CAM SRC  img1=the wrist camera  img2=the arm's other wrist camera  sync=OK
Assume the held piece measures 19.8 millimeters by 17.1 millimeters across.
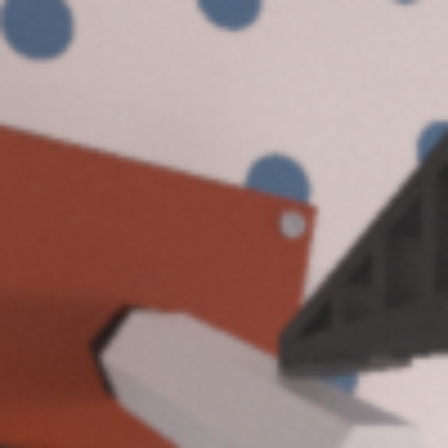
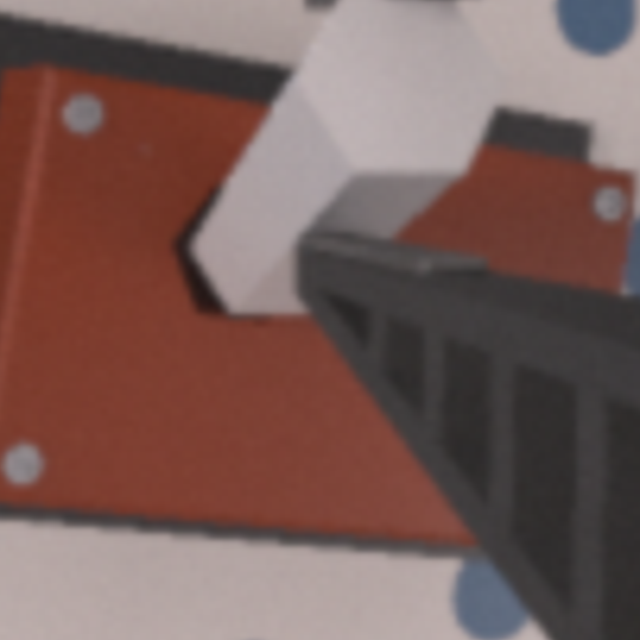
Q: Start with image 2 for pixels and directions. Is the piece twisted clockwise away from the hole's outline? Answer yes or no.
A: No
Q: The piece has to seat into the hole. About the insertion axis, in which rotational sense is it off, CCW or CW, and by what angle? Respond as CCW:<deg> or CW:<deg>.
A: CCW:8
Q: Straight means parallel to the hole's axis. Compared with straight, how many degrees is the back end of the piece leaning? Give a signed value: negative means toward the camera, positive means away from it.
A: -13°
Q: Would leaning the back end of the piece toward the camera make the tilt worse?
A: Yes
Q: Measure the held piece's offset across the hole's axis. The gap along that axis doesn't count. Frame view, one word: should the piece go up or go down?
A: down
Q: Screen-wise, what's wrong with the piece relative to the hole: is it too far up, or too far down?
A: It's too far up on the screen.
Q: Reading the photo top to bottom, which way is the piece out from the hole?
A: Toward the top
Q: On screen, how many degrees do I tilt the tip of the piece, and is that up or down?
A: 14°, up
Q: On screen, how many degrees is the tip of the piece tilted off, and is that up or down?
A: 14°, down
